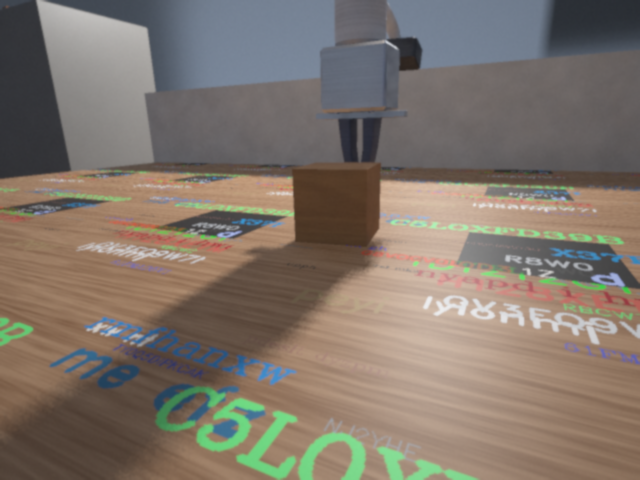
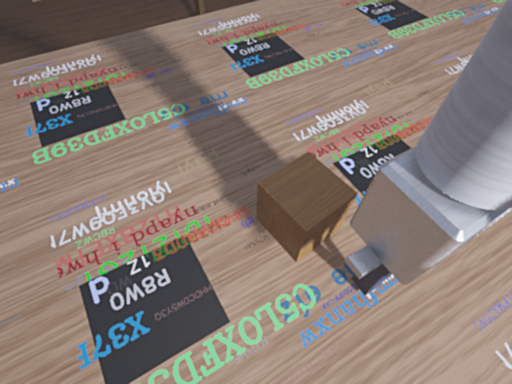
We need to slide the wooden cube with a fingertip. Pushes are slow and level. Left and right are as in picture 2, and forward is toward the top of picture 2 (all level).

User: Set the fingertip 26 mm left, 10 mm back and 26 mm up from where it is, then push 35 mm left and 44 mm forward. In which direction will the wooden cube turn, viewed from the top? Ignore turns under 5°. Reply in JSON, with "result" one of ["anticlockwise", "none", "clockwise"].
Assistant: {"result": "clockwise"}
